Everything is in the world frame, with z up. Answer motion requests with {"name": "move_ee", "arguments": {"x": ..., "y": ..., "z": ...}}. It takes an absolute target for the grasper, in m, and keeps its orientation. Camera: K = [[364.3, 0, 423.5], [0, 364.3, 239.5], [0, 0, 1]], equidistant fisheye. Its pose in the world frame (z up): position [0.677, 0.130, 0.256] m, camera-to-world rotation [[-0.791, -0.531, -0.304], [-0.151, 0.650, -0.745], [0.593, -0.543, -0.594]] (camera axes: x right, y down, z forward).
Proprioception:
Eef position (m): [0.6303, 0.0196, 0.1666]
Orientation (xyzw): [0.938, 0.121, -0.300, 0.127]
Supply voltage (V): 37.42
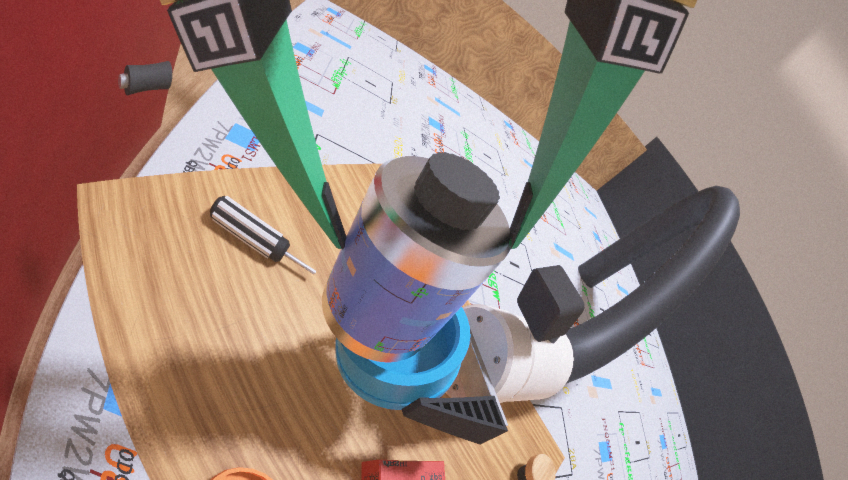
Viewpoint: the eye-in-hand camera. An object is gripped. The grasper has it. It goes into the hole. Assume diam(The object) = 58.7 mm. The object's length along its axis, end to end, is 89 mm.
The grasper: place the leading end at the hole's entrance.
{"name": "move_ee", "arguments": {"x": 0.6087, "y": 0.0112, "z": 0.1582}}
